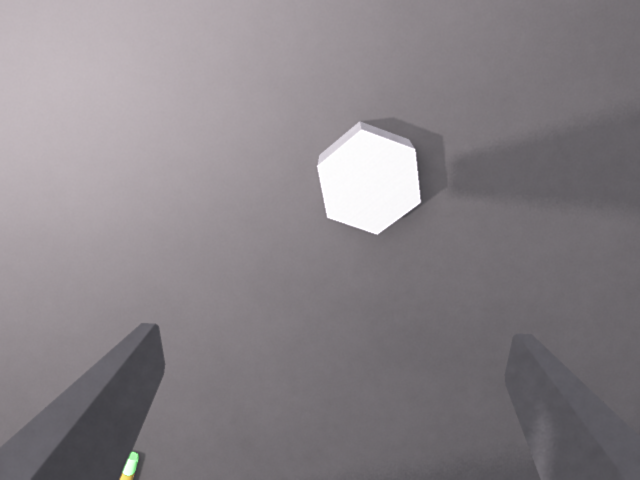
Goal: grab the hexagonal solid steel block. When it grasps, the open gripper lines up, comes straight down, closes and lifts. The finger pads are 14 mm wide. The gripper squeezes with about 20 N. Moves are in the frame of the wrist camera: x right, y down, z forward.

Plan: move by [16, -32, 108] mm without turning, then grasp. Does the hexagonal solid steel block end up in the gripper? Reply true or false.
false

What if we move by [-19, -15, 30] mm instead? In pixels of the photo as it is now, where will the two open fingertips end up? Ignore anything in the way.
[134, 273] and [405, 280]

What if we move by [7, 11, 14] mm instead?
[205, 375] and [515, 385]

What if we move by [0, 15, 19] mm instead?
[185, 382] and [480, 391]
